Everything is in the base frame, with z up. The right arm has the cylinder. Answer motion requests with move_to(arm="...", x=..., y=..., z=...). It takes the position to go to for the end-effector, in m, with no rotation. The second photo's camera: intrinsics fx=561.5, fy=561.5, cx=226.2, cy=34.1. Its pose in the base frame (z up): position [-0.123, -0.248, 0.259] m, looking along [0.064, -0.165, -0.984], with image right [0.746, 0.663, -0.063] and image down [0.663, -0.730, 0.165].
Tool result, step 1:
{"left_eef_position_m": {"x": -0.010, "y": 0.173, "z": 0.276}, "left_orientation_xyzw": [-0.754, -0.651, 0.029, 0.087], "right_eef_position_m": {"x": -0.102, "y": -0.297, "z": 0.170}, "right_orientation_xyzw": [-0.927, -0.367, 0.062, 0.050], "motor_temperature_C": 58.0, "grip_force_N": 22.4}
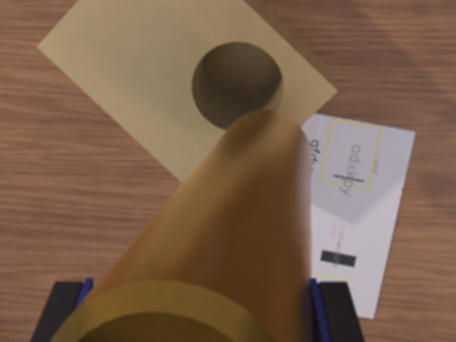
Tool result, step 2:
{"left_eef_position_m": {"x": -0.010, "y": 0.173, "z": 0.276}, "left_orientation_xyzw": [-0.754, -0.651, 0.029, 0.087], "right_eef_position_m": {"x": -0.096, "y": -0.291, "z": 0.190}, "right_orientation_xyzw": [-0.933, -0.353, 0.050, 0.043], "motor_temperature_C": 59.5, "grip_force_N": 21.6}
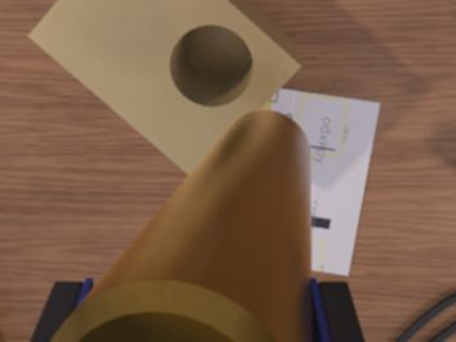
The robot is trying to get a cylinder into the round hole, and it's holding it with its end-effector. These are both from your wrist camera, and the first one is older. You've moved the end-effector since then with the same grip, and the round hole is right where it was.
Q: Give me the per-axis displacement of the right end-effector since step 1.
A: {"x": 0.006, "y": 0.006, "z": 0.020}
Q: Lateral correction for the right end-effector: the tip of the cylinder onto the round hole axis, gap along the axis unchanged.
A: move_to(arm="right", x=-0.123, y=-0.290, z=0.190)
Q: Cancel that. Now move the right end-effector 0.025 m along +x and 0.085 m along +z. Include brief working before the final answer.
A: Now at {"x": -0.096, "y": -0.291, "z": 0.190}
Move by {"x": 0.025, "y": 0.000, "z": 0.085}
x: -0.096 + 0.025 = -0.071
y: -0.291 + 0.000 = -0.291
z: 0.190 + 0.085 = 0.275
So: move_to(arm="right", x=-0.071, y=-0.291, z=0.275)
